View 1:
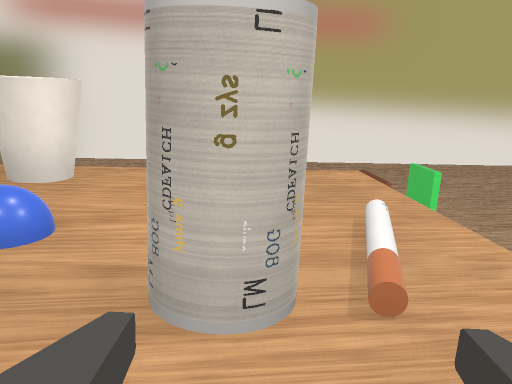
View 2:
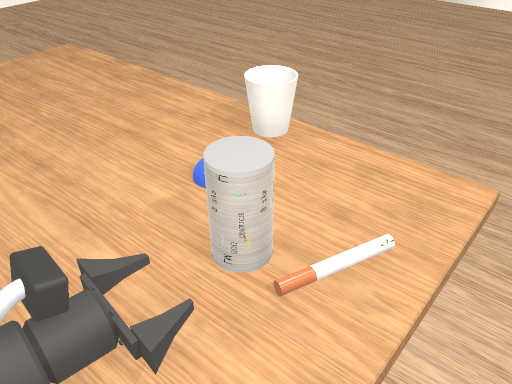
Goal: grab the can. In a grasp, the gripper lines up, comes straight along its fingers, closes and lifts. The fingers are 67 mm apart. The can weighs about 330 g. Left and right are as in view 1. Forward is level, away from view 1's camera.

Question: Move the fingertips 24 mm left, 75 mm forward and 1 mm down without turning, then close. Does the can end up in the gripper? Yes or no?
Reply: No
